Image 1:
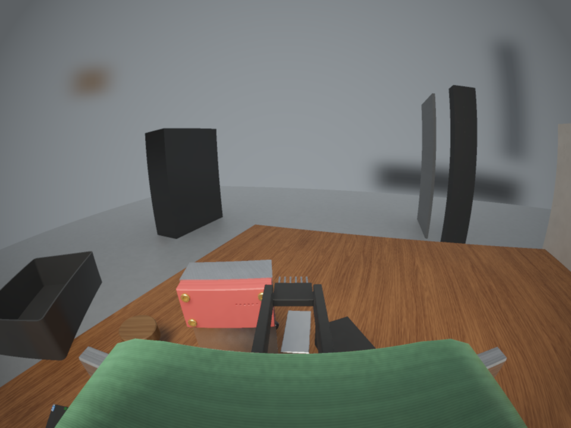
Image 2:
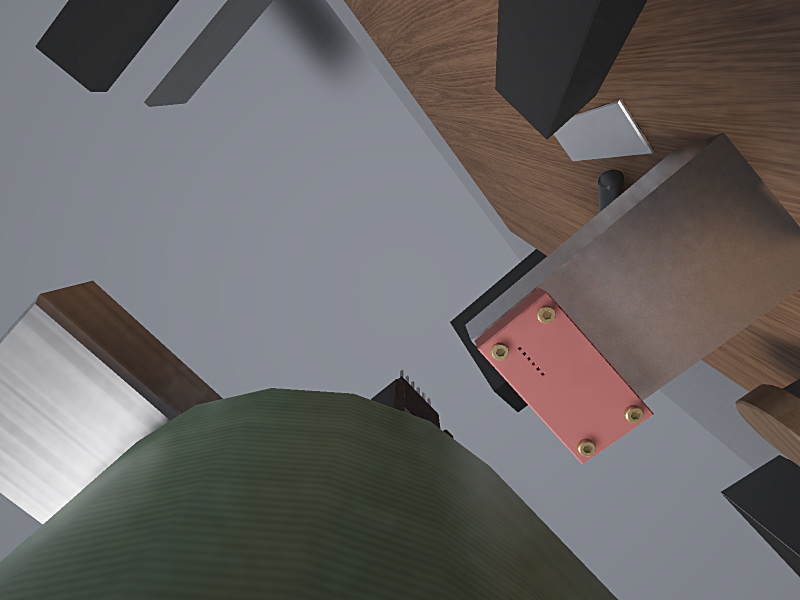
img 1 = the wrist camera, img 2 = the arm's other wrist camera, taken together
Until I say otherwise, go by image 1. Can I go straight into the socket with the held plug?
Not yet. Tilt the held plug's back end 6 deg to the right, pivoting on its tip. Shift the held plug 25.1 mm to the left and 32.2 mm further from the camera. Then slide it straight in.
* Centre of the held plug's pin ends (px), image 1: (293,277)
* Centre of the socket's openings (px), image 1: (246,304)
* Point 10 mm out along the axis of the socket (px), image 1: (245,314)
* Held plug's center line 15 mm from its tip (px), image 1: (293,294)
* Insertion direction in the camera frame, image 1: [-0.08, -0.27, 0.96]
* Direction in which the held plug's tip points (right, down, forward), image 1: [0.03, -0.25, 0.97]
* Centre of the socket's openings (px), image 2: (531,361)
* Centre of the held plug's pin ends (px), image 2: (415,385)
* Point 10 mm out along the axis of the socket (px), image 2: (539,371)
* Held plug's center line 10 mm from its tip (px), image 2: (415,402)
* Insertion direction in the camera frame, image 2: [0.09, -0.16, 0.98]
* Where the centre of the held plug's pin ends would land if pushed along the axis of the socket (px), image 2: (418,361)
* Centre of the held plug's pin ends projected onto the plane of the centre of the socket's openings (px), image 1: (288,257)
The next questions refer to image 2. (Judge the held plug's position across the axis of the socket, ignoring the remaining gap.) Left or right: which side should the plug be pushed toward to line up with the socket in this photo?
right
